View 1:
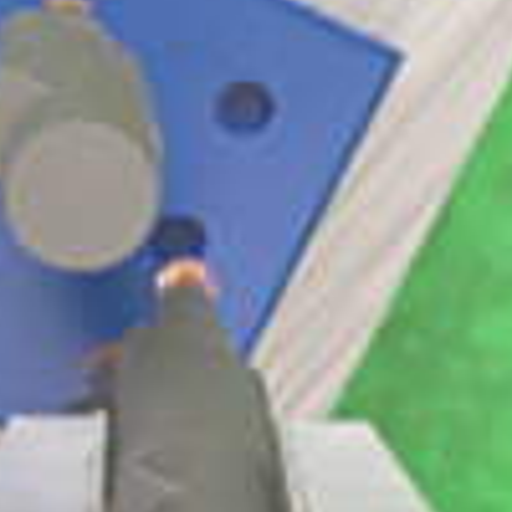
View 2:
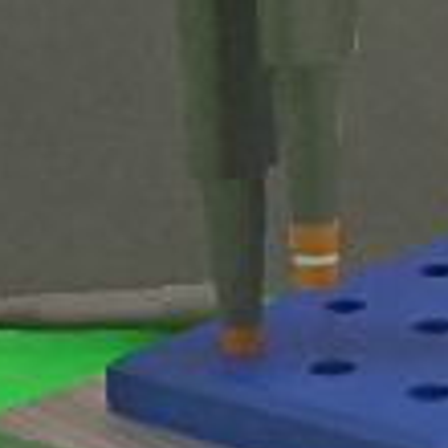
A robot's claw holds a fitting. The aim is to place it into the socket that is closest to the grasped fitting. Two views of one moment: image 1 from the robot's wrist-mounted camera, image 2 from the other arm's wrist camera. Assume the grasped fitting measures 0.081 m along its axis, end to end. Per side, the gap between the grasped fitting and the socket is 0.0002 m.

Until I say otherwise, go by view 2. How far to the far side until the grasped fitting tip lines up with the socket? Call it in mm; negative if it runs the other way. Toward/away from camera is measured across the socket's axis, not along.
-0.5
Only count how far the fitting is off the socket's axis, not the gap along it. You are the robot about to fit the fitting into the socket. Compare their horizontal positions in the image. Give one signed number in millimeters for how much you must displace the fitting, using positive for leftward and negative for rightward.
-1.7 mm
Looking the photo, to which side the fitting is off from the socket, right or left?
Left
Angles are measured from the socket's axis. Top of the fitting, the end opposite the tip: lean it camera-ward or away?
Camera-ward
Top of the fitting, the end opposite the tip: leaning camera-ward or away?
Away
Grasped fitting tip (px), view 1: (185, 285)
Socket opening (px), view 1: (178, 241)
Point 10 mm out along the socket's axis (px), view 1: (184, 266)
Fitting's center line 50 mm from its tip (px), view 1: (198, 460)
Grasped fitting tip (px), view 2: (316, 284)
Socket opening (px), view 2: (332, 368)
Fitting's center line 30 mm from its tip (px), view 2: (308, 50)
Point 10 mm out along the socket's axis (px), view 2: (329, 293)
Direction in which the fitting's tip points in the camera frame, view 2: [0.03, 0.98, 0.19]
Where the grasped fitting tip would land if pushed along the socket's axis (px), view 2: (319, 367)
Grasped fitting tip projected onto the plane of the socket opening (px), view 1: (178, 257)
